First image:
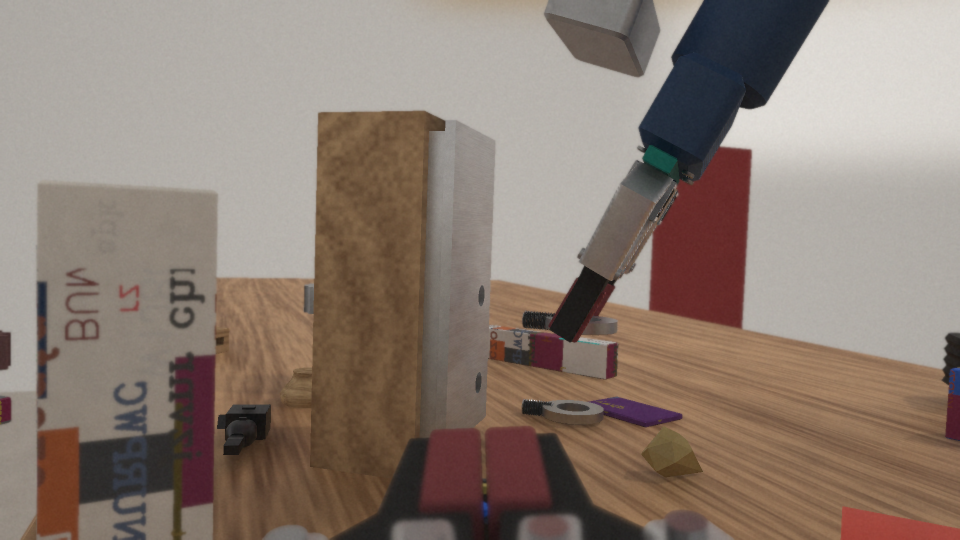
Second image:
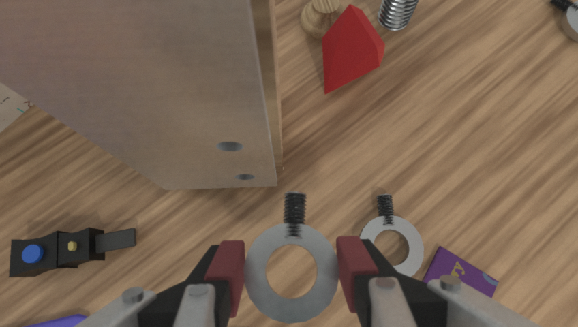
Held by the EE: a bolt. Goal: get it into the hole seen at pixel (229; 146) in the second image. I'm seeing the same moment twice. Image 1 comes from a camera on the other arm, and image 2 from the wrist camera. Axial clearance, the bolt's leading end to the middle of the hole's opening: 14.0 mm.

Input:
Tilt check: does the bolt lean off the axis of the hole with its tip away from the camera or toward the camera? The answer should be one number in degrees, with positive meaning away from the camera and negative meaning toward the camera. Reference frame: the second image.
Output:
-1
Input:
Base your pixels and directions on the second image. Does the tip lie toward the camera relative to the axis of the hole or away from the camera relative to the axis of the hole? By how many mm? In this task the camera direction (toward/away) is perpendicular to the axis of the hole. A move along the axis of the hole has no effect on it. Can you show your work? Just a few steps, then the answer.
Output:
The second image: tip at (295, 193), hole at (229, 146)
The first image: tip at (524, 319), hole at (481, 295)
Let g be the gap along the axis, d the offset away from the second image's camera, and s the offset to the right in the second image
s ≈ 21.8 mm
In the second image it looks 15.6 mm out along the axis: 0.93 g + 0.36 d - 0.04 s = 15.6
In the first image it looks 9.1 mm across the axis (down is positive): 1.0 d - 0.02 s = 9.1
Solving: g = 14.0 mm, d = 9.5 mm
Answer: 9.5 mm away
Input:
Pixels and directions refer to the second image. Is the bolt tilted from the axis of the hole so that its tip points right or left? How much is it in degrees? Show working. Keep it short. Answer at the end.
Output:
Tip at (295, 193)
30 mm back along its center line: (290, 285)
If it were straight, that would be at (299, 286)
The difference has a component of 9.0 px left
At about 3.14 px/mm, that's 9.0 / 3.14 = 2.9 mm
Its back end leans asin(2.9 / 30) = 6° that way, so its tip points right
Answer: 6 deg right
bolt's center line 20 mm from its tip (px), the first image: (569, 323)
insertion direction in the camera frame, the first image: [-0.96, -0.05, 0.28]
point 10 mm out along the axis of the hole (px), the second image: (229, 176)
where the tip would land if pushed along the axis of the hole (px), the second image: (293, 155)
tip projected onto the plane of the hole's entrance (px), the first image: (493, 317)
